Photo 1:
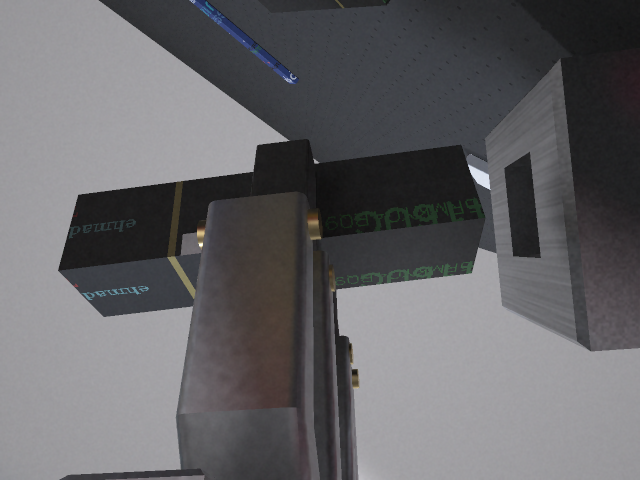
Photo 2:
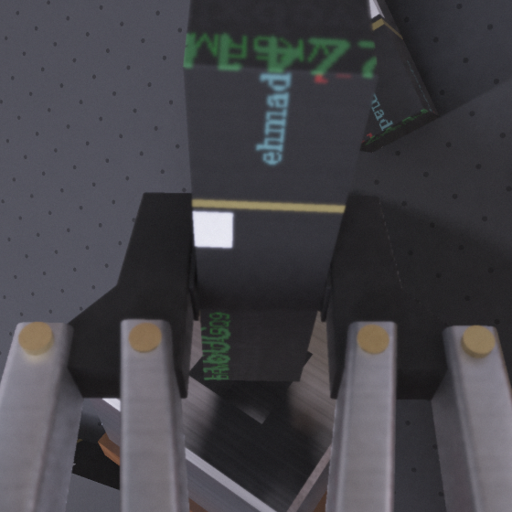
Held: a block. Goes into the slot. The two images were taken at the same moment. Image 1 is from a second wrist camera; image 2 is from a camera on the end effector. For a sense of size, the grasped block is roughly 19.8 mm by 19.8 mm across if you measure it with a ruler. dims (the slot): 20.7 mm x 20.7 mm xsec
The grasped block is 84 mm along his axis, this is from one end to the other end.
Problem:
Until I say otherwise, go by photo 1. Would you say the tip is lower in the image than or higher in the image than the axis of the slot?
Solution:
higher
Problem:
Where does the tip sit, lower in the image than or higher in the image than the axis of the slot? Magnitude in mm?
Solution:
1 mm higher
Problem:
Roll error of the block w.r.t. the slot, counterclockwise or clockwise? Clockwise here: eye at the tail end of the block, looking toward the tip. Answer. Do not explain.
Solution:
counterclockwise
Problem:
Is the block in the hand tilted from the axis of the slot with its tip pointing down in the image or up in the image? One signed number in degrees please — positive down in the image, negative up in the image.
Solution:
-1
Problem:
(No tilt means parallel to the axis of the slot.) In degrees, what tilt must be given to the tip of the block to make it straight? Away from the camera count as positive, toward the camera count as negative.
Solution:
-4°
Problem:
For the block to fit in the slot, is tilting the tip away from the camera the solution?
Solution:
No
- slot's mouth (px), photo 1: (520, 208)
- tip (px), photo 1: (466, 210)
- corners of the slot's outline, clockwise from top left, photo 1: (504, 168), (529, 151), (540, 258), (513, 256)
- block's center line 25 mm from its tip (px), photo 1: (351, 224)
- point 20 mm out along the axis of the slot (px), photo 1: (425, 218)
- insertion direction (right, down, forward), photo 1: [0.99, -0.10, -0.12]
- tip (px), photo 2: (252, 337)
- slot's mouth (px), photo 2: (250, 364)
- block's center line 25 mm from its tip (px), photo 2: (258, 279)
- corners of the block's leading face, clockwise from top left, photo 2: (209, 296), (297, 298), (299, 382), (204, 379)
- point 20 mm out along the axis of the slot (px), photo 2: (250, 319)
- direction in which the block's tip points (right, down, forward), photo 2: [-0.08, 0.53, 0.85]
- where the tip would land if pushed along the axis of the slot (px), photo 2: (253, 361)
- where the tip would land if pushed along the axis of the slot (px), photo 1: (520, 204)
